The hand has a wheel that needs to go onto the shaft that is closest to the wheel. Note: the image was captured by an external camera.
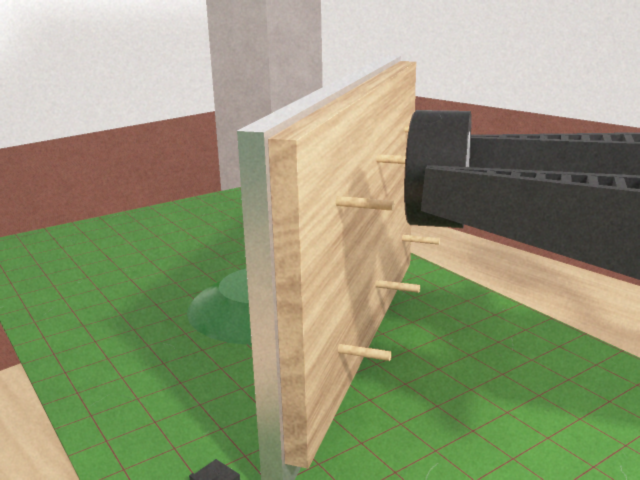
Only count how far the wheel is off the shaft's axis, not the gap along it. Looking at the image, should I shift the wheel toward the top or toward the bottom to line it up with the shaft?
Shift it toward the bottom of the image.
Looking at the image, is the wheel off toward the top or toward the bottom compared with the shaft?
It's off toward the top of the image.
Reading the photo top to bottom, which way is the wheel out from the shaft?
Toward the top
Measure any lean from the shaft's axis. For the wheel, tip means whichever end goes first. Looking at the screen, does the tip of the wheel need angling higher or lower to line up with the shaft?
Higher
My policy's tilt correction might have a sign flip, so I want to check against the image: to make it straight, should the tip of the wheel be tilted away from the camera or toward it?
The tip should be tilted away from the camera.
